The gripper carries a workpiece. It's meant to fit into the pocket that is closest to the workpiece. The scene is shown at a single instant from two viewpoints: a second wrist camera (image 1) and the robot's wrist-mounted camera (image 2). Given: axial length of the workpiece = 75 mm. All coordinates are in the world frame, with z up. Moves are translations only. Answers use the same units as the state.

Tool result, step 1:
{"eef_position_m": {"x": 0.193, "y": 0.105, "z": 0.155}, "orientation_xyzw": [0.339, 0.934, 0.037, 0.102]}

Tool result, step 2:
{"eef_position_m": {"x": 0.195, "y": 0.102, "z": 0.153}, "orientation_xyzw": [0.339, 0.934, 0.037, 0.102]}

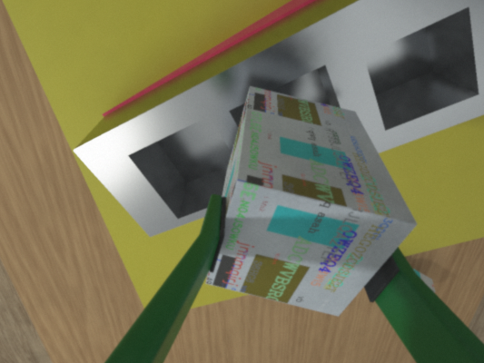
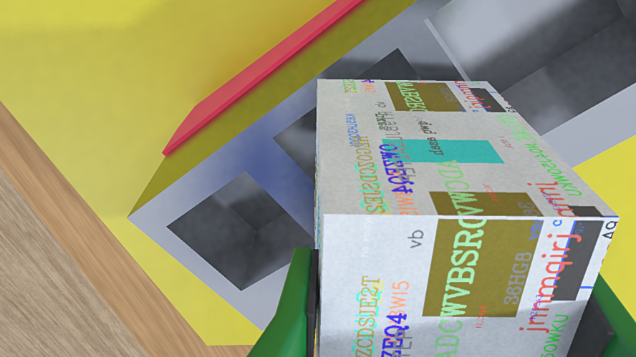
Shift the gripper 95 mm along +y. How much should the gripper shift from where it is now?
{"x": 0.000, "y": 0.095, "z": 0.000}

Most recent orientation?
[0.339, 0.934, 0.037, 0.102]
